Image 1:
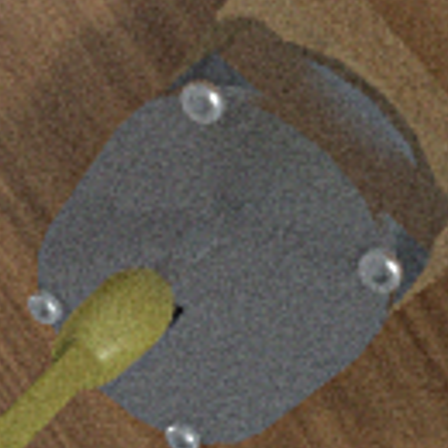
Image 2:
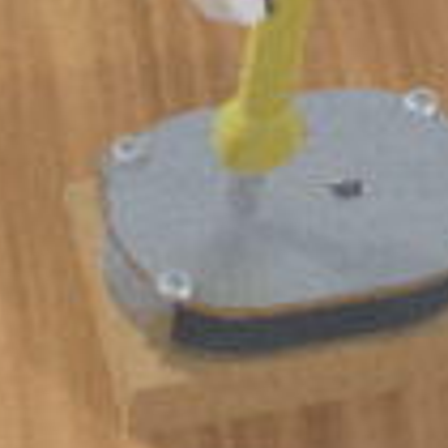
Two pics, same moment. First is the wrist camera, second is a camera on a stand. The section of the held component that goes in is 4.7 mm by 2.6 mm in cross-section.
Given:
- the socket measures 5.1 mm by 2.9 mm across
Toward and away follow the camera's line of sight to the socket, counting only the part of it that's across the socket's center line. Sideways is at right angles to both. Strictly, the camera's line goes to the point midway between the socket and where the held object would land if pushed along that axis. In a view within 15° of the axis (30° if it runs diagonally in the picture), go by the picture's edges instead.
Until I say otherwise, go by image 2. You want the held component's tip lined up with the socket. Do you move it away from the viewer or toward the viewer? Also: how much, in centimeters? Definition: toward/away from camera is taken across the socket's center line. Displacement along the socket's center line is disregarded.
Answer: 0.98 cm away
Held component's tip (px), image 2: (242, 212)
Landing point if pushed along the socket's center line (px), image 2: (240, 222)
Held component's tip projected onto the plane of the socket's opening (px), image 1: (216, 223)
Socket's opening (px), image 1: (166, 312)
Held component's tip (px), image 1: (205, 233)
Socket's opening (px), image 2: (348, 189)
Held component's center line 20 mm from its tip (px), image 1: (96, 344)
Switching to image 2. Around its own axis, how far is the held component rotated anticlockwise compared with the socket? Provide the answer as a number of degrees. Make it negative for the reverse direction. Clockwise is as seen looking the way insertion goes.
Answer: -3
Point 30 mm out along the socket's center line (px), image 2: (384, 46)
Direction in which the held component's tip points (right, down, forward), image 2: [-0.01, 0.60, 0.80]
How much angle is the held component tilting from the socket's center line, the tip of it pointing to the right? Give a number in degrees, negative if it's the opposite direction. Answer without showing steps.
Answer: 0
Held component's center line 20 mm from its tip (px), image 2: (260, 119)
